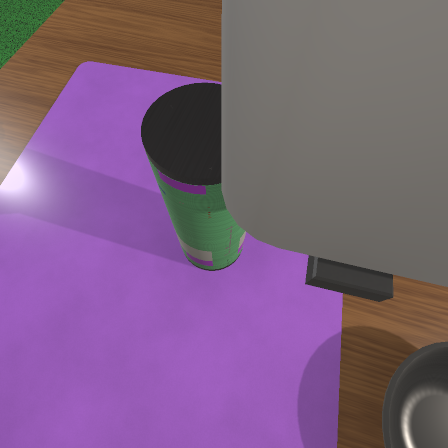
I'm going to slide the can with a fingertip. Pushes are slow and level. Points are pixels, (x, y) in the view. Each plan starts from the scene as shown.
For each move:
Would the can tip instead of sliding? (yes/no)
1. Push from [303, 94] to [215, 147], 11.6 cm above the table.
yes
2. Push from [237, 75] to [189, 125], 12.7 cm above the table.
yes
